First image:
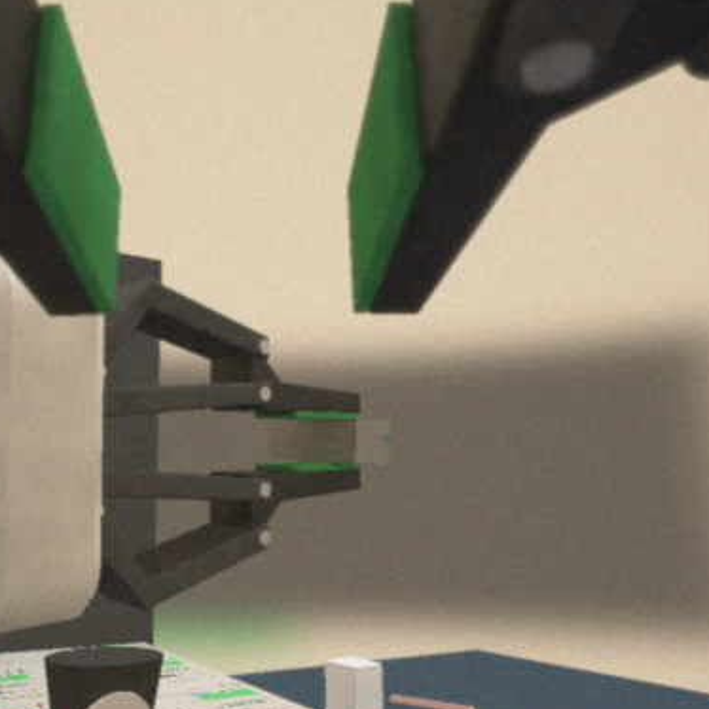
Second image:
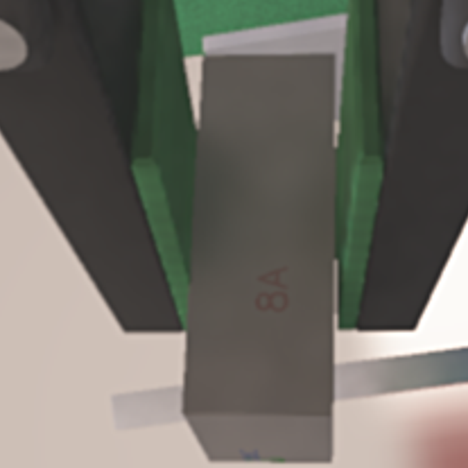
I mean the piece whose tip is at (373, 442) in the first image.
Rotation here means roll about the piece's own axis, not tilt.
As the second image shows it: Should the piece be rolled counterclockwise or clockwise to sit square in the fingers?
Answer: clockwise
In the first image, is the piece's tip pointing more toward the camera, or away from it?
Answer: toward
